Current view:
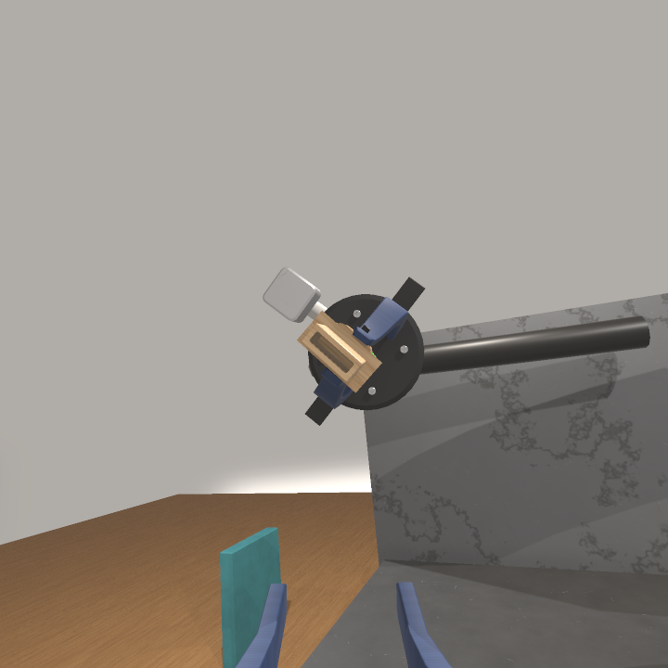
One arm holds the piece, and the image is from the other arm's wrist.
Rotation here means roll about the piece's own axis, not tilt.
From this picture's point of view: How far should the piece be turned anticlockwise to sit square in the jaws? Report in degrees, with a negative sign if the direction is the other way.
4
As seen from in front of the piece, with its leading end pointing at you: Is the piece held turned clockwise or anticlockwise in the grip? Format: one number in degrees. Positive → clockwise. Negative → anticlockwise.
4
